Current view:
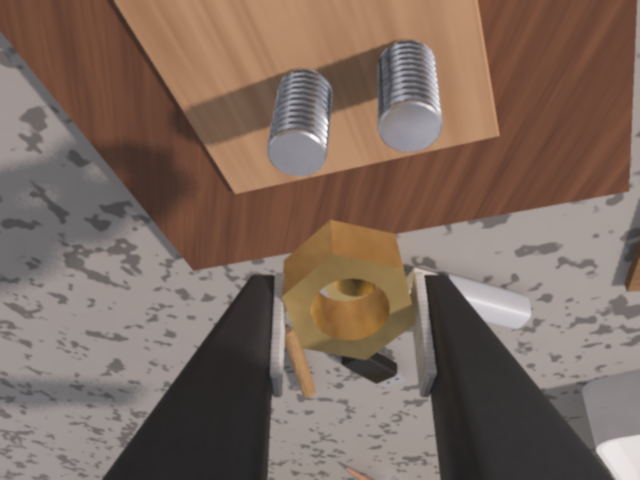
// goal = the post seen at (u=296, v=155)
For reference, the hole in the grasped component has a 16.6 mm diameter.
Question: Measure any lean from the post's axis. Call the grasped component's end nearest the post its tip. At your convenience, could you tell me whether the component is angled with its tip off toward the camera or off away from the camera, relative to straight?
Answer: Away
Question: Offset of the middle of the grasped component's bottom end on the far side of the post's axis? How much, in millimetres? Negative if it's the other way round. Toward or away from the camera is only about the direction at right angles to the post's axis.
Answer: 5.6
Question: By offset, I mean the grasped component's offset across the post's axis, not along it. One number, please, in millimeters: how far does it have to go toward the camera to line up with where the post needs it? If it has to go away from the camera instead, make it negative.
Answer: +5.6 mm
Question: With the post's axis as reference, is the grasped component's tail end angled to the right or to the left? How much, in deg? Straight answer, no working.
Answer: Right, 4 deg
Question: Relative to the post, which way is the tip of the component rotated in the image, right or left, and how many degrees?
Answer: Left, 4 degrees
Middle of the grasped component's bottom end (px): [346, 272]
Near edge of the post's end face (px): [297, 133]
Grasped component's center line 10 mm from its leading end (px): [349, 299]
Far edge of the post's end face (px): [295, 175]
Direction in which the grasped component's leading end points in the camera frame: [-0.02, -0.54, 0.84]
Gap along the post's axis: 32.5 mm
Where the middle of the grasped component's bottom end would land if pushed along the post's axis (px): [350, 176]
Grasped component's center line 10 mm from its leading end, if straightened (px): [345, 308]
